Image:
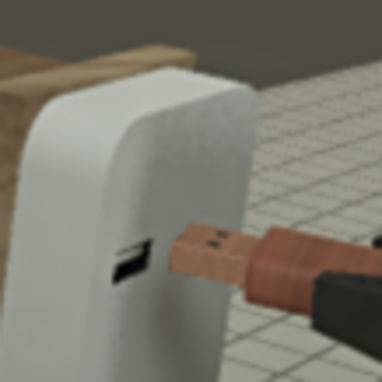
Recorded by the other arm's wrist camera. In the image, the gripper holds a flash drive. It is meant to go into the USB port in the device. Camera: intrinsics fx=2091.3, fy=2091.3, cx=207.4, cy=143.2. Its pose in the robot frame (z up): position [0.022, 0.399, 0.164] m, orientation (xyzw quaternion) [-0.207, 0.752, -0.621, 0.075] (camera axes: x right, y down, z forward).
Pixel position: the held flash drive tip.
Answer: [179, 245]

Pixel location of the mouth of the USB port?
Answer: [132, 261]

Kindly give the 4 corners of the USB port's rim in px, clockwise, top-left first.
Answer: [115, 253], [152, 237], [148, 269], [111, 286]

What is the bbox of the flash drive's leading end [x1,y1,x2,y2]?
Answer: [167, 220, 191, 270]

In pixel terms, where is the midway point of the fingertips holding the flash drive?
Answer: [347, 279]

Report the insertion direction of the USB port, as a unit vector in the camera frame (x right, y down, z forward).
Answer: [-0.90, -0.22, 0.37]

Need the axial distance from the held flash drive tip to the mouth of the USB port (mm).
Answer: 5.1 mm

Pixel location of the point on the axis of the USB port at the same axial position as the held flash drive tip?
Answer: [162, 270]

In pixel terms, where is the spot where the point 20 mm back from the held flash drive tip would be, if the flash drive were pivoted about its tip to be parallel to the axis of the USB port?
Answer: [302, 277]

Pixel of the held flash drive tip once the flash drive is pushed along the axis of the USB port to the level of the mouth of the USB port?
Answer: [149, 237]

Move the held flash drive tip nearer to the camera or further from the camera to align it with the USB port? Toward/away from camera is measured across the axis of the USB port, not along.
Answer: nearer

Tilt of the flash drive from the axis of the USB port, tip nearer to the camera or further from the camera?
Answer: nearer

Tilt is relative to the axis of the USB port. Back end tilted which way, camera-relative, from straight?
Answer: Away from the camera.

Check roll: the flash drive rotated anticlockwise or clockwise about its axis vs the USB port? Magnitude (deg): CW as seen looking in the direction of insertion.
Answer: anticlockwise, 2.3°

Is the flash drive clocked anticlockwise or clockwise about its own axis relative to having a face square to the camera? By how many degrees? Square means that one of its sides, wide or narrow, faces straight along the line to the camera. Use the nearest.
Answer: anticlockwise, 18.4°

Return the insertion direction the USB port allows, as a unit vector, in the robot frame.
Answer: [1.00, 0.00, 0.00]

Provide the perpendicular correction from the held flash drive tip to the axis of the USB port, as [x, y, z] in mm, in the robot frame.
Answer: [0.0, 4.9, -2.9]

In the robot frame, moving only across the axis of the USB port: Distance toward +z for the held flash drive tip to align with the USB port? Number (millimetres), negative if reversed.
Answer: -2.9

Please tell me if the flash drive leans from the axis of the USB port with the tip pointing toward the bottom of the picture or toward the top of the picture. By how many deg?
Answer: down, 1.9°

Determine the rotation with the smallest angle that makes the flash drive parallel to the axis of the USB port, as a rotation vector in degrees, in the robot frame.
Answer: [0, 2, -12]

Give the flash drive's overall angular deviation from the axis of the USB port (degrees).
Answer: 11.6°
